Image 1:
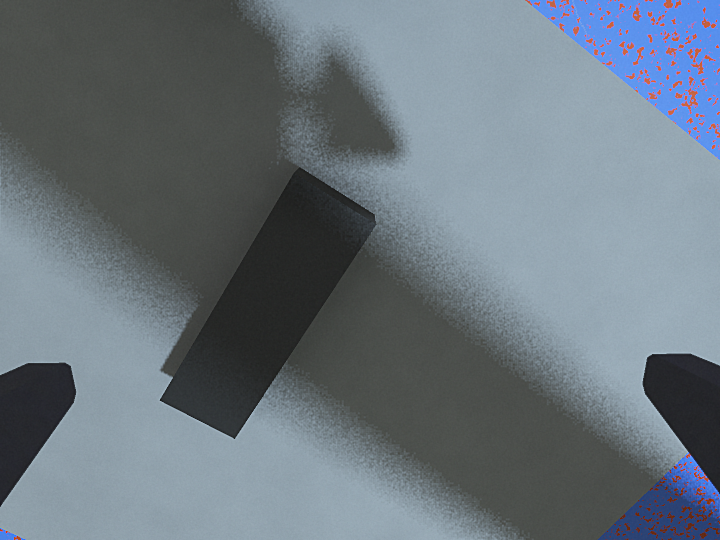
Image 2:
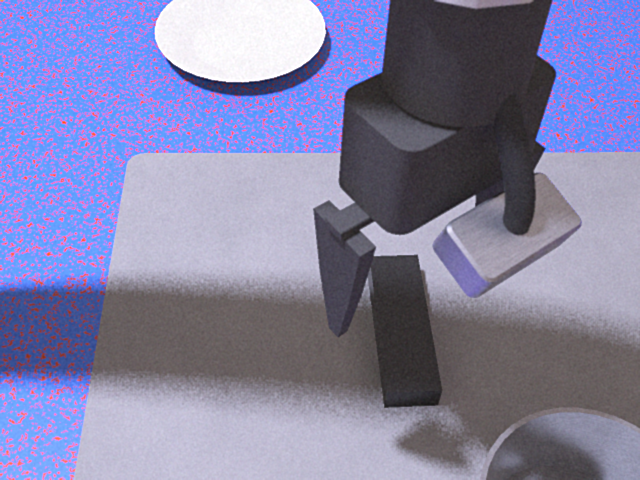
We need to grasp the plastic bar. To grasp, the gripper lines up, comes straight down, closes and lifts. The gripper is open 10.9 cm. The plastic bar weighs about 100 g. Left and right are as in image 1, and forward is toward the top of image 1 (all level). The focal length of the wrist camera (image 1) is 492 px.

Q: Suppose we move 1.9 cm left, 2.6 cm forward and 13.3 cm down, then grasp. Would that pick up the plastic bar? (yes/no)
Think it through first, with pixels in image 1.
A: Open fingertips: (187, 166) and (440, 163)
Their height above the table: 1.0 cm
Way in: clear.
The fingers overlap it by 1.3 cm from their tips.
They only catch its edge, so the first finger pushes it aside.
Answer: no
